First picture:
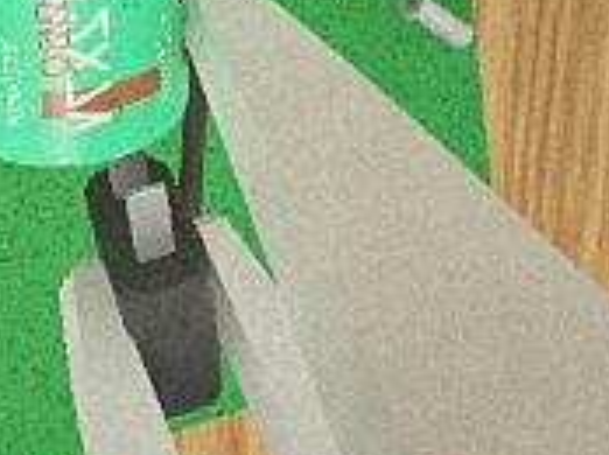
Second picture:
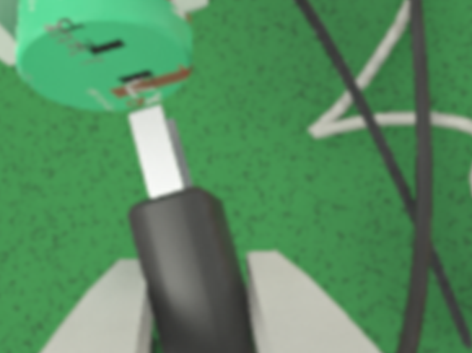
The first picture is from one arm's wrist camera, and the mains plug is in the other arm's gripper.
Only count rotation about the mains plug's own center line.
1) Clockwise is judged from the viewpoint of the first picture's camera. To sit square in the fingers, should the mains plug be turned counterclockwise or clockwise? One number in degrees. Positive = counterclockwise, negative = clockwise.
10
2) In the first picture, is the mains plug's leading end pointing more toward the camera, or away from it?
toward
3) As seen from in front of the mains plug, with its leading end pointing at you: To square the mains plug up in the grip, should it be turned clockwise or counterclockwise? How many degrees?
counterclockwise, 10°
